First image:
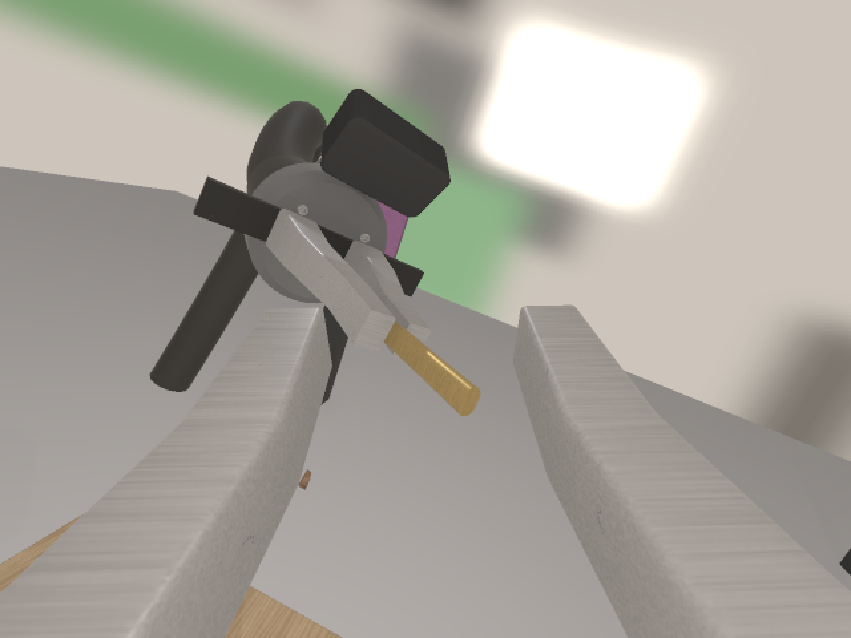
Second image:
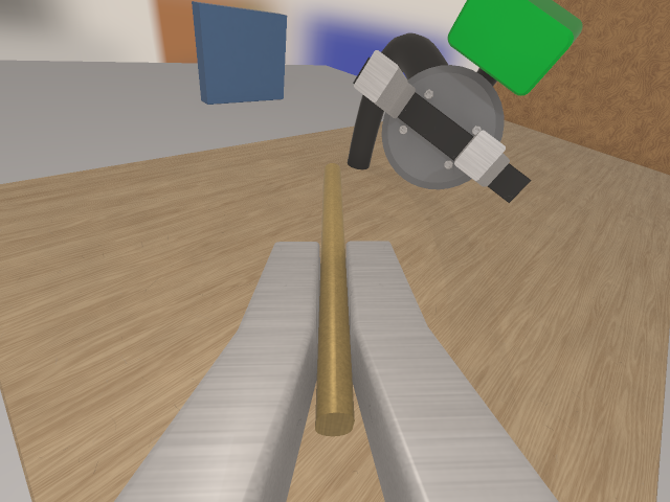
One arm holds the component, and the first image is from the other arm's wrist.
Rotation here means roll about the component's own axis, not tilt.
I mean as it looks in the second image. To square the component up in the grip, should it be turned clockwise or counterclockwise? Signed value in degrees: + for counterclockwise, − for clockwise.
5
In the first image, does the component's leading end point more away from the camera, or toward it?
toward
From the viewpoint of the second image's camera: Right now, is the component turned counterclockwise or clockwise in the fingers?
clockwise
